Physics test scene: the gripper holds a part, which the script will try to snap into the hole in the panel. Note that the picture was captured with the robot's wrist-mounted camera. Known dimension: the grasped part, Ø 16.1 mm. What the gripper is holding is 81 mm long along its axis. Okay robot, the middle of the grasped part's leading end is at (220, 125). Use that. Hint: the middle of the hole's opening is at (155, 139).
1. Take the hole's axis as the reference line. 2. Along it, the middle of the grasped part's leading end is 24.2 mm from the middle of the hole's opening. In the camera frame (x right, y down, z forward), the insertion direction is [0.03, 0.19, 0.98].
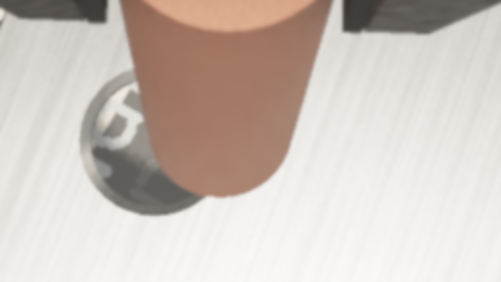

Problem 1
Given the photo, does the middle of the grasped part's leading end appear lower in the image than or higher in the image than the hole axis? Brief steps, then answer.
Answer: Bottom at (220, 125), hole at (155, 139)
Gap along the axis ≈ 24.2 mm
Pushed straight in, it lands at (227, 159)
Its miss has a component of 19.5 px toward the bottom of the picture
Scale that way ≈ 7.97 px/mm
Offset = 19.5 / 7.97 = 2.4 mm
Answer: lower
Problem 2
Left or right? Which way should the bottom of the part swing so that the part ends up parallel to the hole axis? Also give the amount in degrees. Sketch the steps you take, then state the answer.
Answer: Bottom at (220, 125)
50 mm back along its center line: (224, 21)
If it were straight, that would be at (198, 19)
The difference has a component of 26.1 px right
At about 12.3 px/mm, that's 26.1 / 12.3 = 2.1 mm
Its top leans asin(2.1 / 50) = 2° that way, so its bottom points left
Answer: right, 2 deg
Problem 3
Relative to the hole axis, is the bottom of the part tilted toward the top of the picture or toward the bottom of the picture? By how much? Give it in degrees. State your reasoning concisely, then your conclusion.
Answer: Bottom at (220, 125)
50 mm back along its center line: (224, 21)
If it were straight, that would be at (198, 19)
The difference has a component of 1.2 px toward the bottom of the picture
At about 12.0 px/mm, that's 1.2 / 12.0 = 0.1 mm
Its top leans asin(0.1 / 50) = 0° that way
Answer: 0 deg
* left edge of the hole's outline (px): (89, 140)
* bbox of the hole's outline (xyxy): [89, 75, 221, 205]
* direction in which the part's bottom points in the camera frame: [-0.01, 0.19, 0.98]
